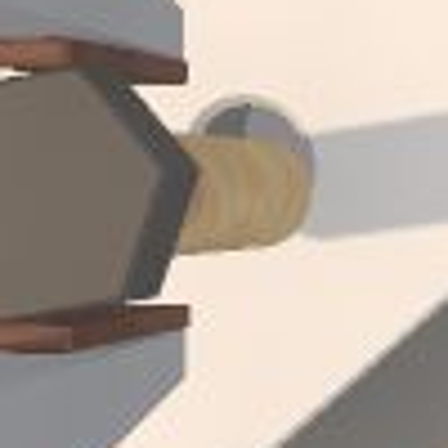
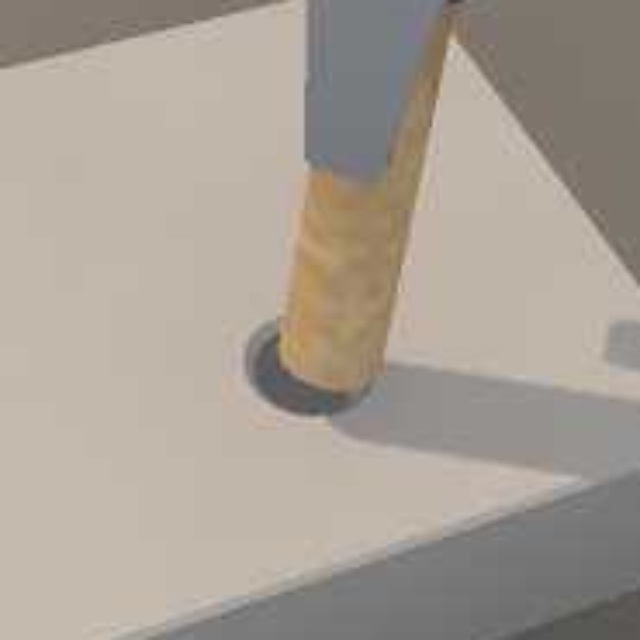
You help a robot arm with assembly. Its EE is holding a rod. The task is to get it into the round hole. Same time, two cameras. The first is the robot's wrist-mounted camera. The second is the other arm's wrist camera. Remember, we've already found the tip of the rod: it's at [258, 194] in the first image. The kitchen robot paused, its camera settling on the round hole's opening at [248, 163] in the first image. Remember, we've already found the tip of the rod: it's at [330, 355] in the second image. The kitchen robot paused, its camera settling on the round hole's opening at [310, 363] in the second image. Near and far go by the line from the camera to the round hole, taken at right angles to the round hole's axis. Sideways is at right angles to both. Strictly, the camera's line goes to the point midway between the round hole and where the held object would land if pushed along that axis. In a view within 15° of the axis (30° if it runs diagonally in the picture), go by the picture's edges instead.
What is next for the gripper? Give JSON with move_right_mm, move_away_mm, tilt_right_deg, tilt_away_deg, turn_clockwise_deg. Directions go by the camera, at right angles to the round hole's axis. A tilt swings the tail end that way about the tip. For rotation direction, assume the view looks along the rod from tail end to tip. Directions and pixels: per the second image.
{"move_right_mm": -2.1, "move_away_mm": 2.8, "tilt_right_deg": -3, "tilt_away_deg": -10, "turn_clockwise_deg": 0}
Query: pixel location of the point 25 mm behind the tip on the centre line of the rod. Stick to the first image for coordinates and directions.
[183, 194]
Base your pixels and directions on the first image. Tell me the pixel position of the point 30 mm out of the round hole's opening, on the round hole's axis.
[151, 219]
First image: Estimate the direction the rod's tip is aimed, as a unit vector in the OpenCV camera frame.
[0.15, -0.02, 0.99]
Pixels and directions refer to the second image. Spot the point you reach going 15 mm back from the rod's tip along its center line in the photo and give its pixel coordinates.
[350, 247]
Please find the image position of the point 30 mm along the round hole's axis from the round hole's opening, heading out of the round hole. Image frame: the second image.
[330, 176]
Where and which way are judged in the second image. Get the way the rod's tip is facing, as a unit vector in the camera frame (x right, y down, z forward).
[-0.13, 0.87, 0.47]
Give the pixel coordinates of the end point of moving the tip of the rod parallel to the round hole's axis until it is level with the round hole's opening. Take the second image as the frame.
[326, 385]
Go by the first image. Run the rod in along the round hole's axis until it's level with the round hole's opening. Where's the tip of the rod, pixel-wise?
[272, 185]
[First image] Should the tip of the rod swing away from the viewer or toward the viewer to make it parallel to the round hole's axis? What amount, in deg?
7 degrees toward
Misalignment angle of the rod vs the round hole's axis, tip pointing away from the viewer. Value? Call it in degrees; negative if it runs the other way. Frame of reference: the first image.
7
